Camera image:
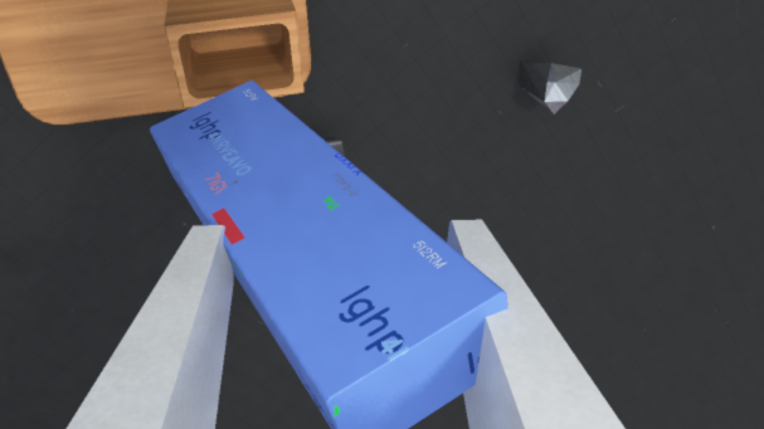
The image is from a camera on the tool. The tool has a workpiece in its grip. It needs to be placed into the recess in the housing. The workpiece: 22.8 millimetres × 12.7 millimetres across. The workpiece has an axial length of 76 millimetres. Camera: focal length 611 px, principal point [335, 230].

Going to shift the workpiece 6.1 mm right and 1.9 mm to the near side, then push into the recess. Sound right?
No. Tilt the workpiece's tail end 17.8 degrees left and 4.6 degrees to the far side, pivoting on its tip. Roll it 10.6 degrees clockwise, as seen from its tail end. Then make that move, and push it straight in.

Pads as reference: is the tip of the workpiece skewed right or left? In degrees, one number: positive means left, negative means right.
26.9

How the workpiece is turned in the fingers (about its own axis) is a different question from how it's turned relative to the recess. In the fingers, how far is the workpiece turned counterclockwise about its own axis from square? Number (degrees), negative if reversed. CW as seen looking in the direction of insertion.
14.3

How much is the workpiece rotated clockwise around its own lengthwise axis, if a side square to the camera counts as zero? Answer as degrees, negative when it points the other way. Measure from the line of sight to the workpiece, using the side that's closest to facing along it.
16.0

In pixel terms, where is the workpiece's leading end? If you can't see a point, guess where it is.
[213, 130]

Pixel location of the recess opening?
[237, 61]

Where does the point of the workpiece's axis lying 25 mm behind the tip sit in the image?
[259, 182]

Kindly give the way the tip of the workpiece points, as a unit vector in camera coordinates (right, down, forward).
[-0.46, -0.48, 0.74]

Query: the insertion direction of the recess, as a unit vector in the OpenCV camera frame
[-0.16, -0.59, 0.79]

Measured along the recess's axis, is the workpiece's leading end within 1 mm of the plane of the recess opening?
No

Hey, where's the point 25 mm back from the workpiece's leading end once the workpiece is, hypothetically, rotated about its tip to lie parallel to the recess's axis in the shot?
[214, 198]

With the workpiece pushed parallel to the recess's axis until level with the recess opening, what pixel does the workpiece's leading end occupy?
[212, 69]
